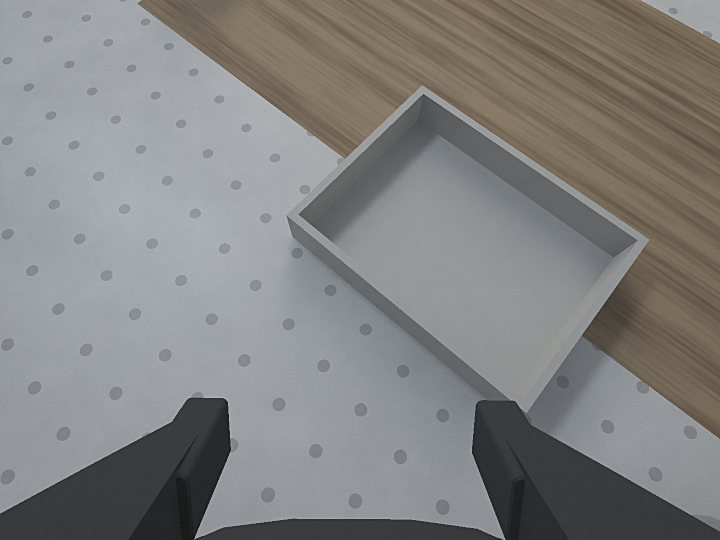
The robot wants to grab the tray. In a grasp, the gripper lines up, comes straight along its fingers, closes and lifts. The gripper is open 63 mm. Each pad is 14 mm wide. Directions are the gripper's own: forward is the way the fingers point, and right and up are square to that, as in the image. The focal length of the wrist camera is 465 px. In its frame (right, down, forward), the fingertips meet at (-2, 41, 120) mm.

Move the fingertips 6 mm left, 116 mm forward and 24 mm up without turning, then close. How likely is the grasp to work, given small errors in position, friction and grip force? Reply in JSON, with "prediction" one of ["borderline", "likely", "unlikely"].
{"prediction": "likely"}
